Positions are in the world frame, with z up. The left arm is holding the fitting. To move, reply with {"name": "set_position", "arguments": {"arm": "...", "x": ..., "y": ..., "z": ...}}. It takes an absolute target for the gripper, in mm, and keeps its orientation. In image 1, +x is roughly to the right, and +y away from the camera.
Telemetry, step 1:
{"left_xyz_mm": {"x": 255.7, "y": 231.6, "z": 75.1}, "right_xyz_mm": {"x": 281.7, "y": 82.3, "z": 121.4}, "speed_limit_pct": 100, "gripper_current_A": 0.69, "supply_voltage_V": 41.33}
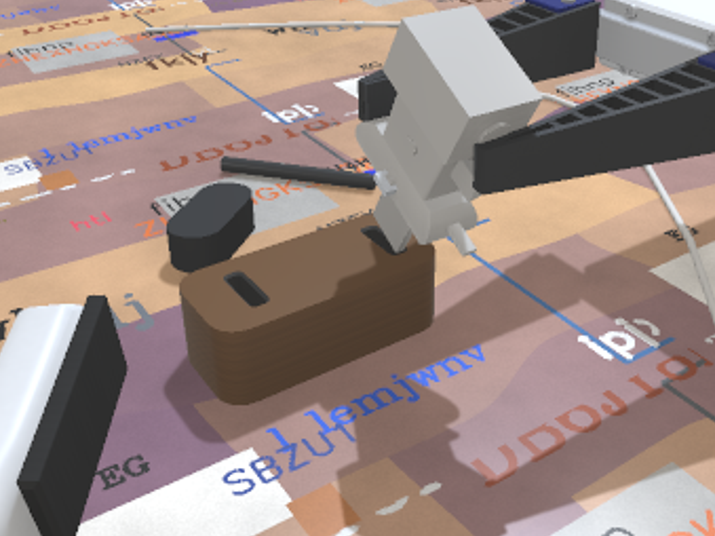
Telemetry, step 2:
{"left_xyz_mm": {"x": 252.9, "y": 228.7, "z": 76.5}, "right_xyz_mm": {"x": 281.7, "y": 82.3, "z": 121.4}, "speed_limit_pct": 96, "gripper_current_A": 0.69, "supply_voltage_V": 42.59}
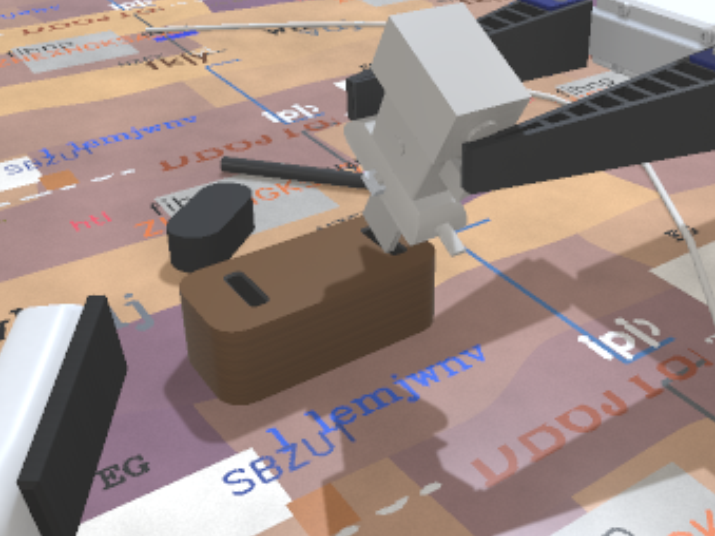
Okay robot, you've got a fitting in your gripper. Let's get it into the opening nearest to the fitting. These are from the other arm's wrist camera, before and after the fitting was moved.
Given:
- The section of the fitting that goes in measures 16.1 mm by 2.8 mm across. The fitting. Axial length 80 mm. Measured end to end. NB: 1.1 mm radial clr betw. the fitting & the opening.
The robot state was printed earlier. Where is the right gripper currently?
{"x": 281.7, "y": 82.3, "z": 121.4}
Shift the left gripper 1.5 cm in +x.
{"name": "set_position", "arguments": {"arm": "left", "x": 267.9, "y": 228.7, "z": 76.5}}
